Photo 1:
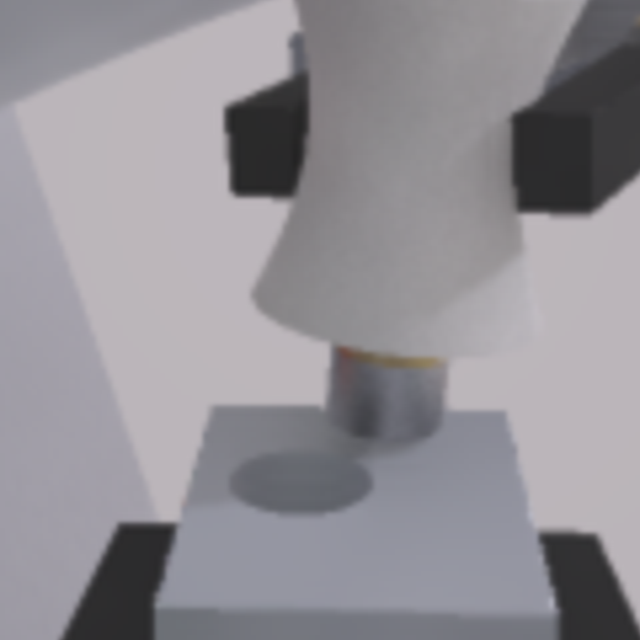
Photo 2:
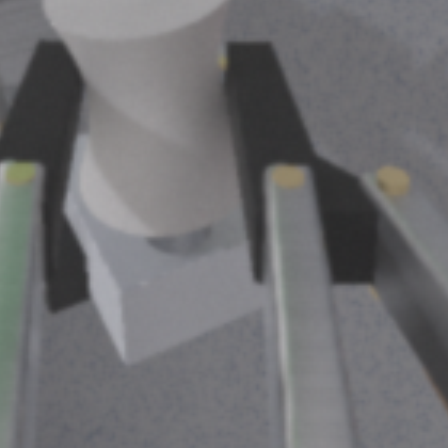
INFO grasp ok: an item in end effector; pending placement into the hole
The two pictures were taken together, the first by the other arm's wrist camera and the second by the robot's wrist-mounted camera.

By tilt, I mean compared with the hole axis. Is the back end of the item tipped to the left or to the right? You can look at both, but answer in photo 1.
right
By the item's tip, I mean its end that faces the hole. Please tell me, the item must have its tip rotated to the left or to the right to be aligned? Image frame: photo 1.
To the right.
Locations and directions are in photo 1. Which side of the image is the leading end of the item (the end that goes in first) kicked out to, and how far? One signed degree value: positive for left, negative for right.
5°
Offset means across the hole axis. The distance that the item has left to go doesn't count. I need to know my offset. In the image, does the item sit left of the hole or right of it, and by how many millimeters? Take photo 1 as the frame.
Right of it, 10.0 mm
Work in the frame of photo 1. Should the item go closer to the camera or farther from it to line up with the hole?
Closer
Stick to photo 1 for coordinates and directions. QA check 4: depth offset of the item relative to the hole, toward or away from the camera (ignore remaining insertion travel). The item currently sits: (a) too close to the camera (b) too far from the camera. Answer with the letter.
b
